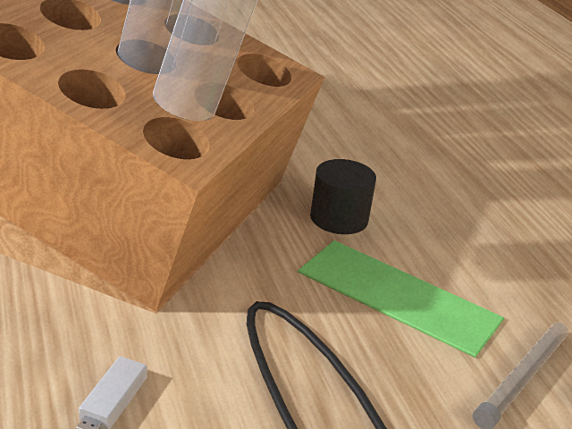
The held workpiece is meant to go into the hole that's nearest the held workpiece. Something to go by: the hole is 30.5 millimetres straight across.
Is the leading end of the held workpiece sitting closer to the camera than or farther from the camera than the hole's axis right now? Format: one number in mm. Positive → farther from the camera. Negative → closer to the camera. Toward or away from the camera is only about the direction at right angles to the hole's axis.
0
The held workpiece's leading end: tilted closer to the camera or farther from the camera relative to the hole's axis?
closer
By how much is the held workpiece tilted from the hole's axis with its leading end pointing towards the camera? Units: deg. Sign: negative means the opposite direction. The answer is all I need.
5
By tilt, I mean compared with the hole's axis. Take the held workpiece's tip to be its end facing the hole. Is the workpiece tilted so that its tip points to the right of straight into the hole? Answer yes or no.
no
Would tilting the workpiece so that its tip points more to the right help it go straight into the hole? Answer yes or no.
yes
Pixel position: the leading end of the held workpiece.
[183, 104]
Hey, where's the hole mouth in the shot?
[176, 137]
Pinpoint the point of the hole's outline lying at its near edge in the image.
[170, 156]
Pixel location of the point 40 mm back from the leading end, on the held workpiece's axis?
[212, 22]
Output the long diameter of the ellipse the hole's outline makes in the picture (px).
69 px
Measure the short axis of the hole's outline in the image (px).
38 px
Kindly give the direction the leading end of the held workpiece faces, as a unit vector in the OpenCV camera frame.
[-0.36, 0.78, 0.52]
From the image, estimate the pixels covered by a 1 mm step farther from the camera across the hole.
1.3
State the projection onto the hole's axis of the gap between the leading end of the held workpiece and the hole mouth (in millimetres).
17 mm
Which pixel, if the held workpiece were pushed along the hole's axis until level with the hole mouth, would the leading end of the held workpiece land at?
[173, 136]
